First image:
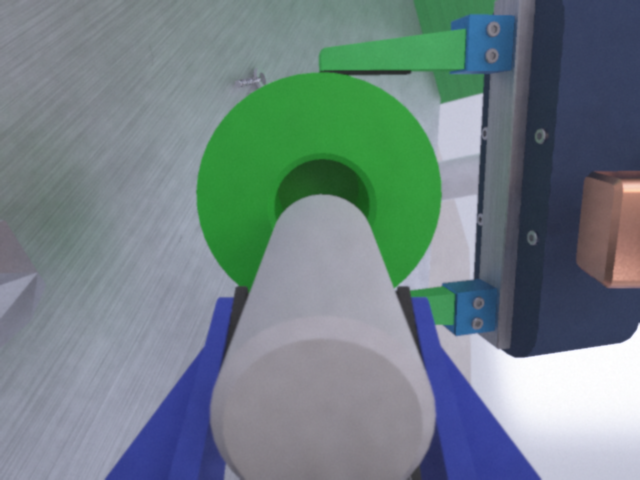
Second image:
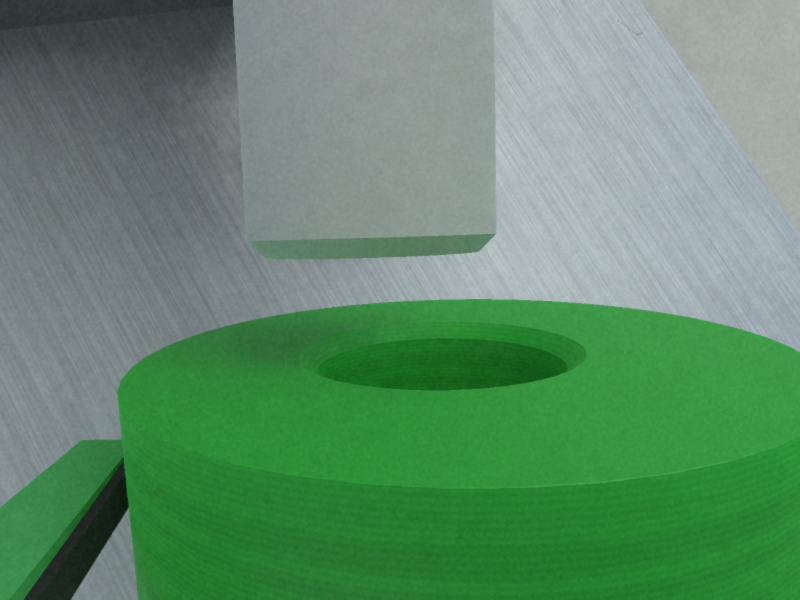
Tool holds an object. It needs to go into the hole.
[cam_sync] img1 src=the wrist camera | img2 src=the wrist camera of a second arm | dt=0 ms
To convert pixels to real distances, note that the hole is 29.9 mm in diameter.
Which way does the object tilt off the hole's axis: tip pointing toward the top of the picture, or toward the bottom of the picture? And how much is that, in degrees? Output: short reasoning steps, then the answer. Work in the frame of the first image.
Tip at x=322, y=242
50 mm back along its center line: x=322, y=313
If it were straight, that would be at x=334, y=313
The difference has a component of 0.2 px toward the bottom of the picture
At about 4.76 px/mm, that's 0.2 / 4.76 = 0.0 mm
Its tail end leans asin(0.0 / 50) = 0° that way
=> 0 deg
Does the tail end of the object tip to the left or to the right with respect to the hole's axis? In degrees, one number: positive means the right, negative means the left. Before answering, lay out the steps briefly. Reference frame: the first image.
Tip at x=322, y=242
50 mm back along its center line: x=322, y=313
If it were straight, that would be at x=334, y=313
The difference has a component of 11.7 px to the left
At about 5.14 px/mm, that's 11.7 / 5.14 = 2.3 mm
Its tail end leans asin(2.3 / 50) = 3° that way, so its tip points to the right
=> -3
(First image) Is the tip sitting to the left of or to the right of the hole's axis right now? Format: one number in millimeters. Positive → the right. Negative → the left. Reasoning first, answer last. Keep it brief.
Tip at x=322, y=242, hole at x=322, y=208
Gap along the axis ≈ 11.6 mm
Pushed straight in, it lands at x=320, y=232
Its miss has a component of 1.8 px to the left
Scale that way ≈ 3.21 px/mm
Offset = 1.8 / 3.21 = 0.6 mm
=> -0.6
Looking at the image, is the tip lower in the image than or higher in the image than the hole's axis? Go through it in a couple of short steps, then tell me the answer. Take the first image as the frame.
Tip at x=322, y=242, hole at x=322, y=208
Gap along the axis ≈ 11.6 mm
Pushed straight in, it lands at x=320, y=232
Its miss has a component of 24.3 px toward the bottom of the picture
Scale that way ≈ 3.13 px/mm
Offset = 24.3 / 3.13 = 7.8 mm
=> lower
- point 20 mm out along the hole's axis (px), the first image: x=325, y=223
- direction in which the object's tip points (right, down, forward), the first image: [0.00, -0.27, 0.96]
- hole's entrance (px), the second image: x=440, y=348
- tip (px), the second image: x=372, y=253
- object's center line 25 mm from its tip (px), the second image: x=365, y=35
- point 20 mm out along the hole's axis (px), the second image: x=437, y=179
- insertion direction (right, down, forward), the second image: [0.03, 0.99, 0.15]
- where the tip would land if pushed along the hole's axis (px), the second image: x=376, y=348
